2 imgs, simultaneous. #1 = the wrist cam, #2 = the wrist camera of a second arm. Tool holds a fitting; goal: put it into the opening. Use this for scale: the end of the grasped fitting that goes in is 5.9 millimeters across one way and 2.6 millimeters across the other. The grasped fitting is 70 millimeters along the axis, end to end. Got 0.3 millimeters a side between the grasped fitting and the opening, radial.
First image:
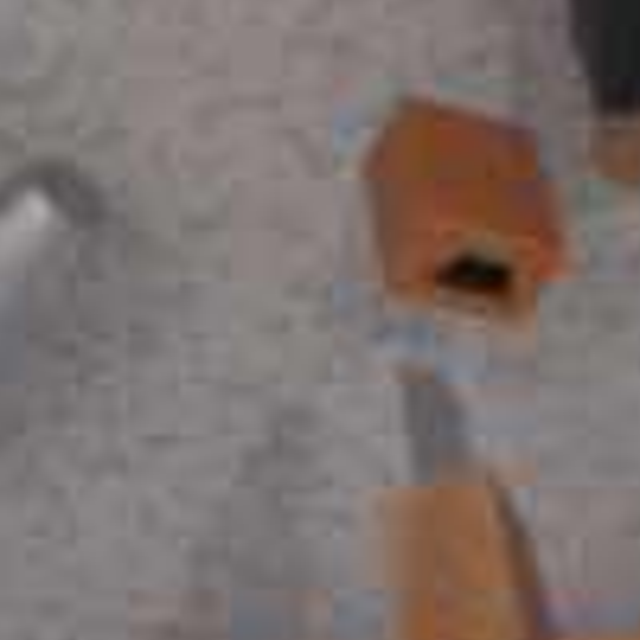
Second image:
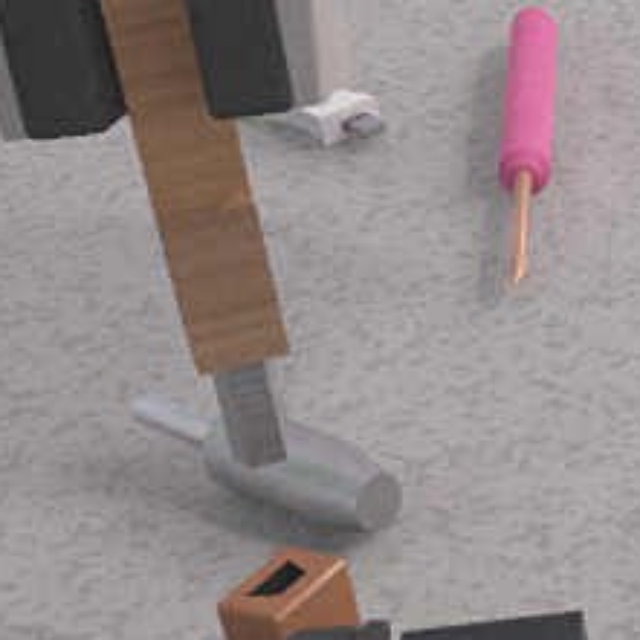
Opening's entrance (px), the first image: [477, 276]
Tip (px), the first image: [431, 388]
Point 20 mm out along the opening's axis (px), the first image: [529, 486]
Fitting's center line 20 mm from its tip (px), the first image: [474, 619]
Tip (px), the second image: [266, 459]
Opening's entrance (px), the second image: [280, 580]
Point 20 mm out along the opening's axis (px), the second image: [229, 397]
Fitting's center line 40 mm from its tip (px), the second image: [163, 47]
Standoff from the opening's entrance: 0.0106 m
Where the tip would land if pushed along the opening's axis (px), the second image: [292, 552]
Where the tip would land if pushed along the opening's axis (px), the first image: [408, 281]
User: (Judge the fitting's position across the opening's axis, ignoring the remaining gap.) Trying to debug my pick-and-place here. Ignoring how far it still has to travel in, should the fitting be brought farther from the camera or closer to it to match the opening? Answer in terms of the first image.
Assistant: Farther
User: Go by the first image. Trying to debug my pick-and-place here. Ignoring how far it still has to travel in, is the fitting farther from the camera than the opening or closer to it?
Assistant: Closer
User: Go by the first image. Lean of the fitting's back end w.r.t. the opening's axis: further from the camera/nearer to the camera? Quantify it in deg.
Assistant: Nearer, 1°
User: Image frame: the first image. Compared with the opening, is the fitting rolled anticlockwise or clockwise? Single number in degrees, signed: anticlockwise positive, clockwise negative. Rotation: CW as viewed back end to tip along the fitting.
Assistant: -42
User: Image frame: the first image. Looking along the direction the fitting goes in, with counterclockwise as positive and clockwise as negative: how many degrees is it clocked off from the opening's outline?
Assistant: -42°
